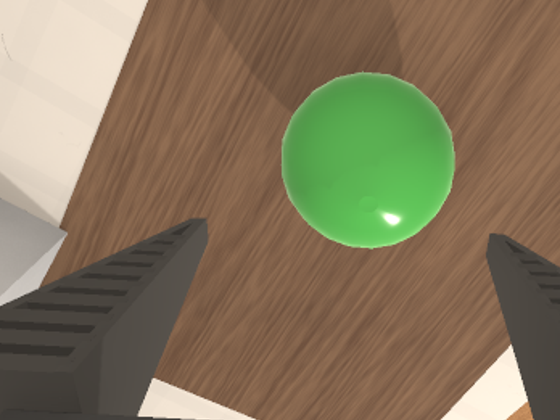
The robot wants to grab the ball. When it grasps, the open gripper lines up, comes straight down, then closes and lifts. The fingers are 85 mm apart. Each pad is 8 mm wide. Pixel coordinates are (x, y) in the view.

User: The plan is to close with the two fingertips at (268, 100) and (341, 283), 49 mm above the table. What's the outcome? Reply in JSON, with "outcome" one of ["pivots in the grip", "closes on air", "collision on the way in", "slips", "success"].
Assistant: {"outcome": "slips"}
